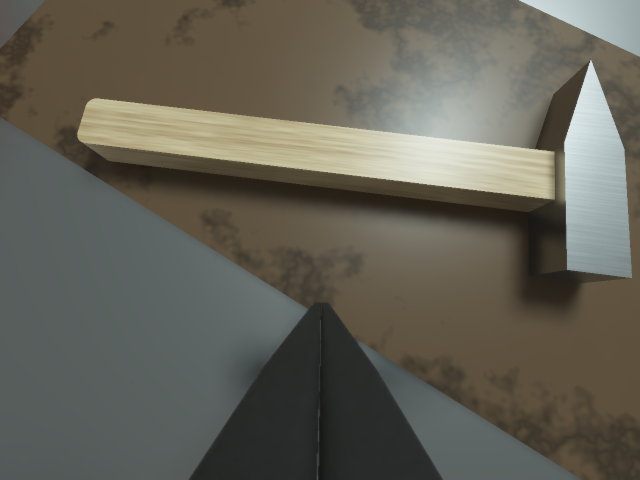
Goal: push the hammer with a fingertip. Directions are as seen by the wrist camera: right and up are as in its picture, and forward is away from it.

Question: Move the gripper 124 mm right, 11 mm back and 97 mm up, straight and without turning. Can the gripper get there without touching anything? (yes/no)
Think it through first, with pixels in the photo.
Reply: Path of the gripper's tip: (321, 306) to (586, 101)
Height above the table: 14 mm to 45 mm
Nothing is in the way.
Answer: yes

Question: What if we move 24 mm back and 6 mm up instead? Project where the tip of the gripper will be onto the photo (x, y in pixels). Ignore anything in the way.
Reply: (321, 303)

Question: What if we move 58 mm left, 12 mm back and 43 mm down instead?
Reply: (195, 404)
